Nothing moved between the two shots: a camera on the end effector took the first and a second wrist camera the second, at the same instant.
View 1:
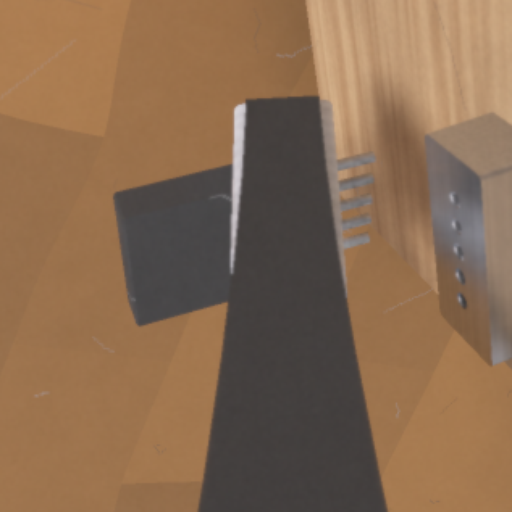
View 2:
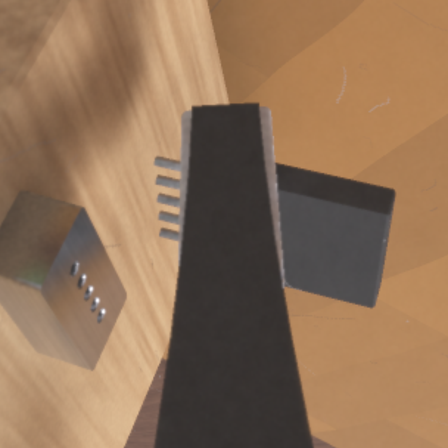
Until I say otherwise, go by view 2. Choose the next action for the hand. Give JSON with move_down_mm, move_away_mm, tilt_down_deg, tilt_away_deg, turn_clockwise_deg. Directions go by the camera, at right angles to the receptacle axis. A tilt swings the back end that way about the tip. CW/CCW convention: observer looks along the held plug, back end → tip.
{"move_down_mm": 14.6, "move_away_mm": -6.2, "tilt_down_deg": 2, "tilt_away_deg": -4, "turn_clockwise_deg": -14}
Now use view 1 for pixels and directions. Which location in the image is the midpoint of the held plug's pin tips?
(370, 198)
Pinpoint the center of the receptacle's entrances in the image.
(458, 251)
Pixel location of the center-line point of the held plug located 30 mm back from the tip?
(134, 259)
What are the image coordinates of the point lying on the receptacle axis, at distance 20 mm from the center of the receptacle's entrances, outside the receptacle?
(298, 312)
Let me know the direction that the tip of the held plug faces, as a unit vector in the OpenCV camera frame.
[0.94, -0.23, 0.27]
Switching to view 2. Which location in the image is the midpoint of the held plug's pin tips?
(158, 197)
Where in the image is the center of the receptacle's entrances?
(88, 293)
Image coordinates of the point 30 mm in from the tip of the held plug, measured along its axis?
(376, 249)
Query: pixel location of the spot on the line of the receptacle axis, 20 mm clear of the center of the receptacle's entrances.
(232, 338)
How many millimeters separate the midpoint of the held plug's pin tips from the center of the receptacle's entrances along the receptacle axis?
3.2 mm
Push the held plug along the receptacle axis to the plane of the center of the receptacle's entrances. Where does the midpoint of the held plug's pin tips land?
(137, 191)
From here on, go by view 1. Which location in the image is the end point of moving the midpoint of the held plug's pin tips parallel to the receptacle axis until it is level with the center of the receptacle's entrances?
(393, 190)
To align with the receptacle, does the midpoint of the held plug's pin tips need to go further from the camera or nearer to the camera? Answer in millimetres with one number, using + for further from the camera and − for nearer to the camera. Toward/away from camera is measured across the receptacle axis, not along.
-12.7
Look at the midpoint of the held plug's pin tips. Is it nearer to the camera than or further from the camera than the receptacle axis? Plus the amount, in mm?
Further, 12.7 mm
